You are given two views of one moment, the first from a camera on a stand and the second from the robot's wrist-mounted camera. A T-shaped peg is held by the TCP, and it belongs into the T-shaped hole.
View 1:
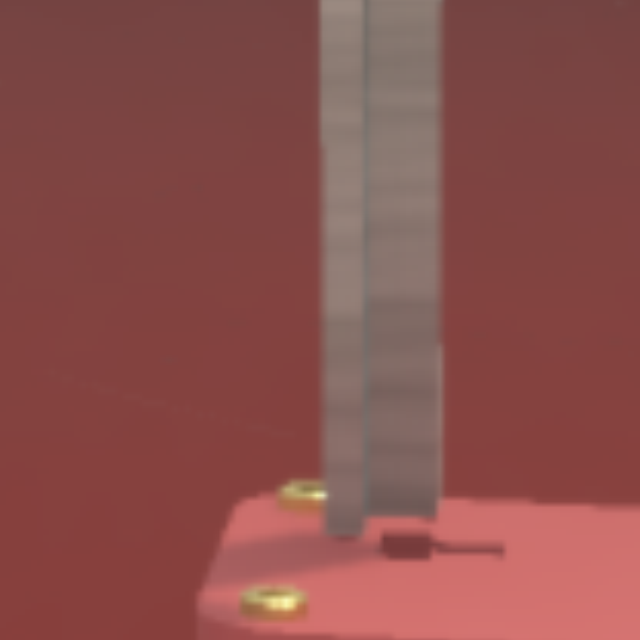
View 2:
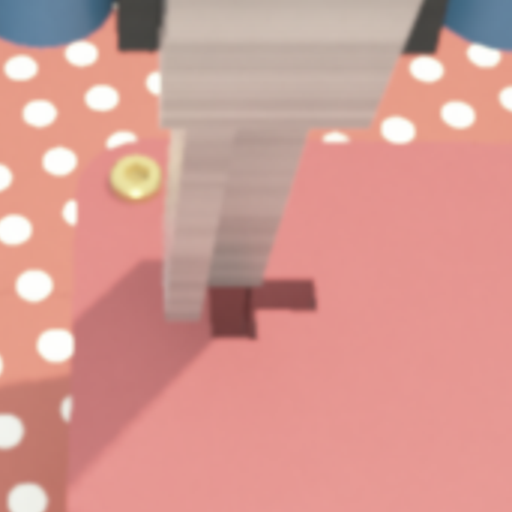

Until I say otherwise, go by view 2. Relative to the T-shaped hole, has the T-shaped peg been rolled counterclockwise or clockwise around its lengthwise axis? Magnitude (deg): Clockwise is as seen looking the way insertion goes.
0°
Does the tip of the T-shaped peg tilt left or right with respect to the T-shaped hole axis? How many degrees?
Left, 2°
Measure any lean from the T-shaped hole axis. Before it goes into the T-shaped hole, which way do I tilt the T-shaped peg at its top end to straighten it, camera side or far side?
Far side
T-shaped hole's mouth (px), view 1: [441, 547]
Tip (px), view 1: [383, 510]
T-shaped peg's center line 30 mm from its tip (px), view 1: [382, 151]
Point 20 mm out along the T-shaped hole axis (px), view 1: [451, 278]
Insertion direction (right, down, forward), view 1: [-0.02, 0.99, 0.15]
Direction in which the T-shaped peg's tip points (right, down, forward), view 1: [0.05, 0.87, 0.48]
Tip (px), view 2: [212, 273]
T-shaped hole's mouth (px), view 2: [262, 294]
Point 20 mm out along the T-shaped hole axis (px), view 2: [283, 135]
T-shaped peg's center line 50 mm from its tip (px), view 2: [263, 13]
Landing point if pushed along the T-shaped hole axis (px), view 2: [210, 291]
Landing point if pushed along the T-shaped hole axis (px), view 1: [381, 544]
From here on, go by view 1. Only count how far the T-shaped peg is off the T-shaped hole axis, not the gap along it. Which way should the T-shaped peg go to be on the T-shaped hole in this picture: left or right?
right
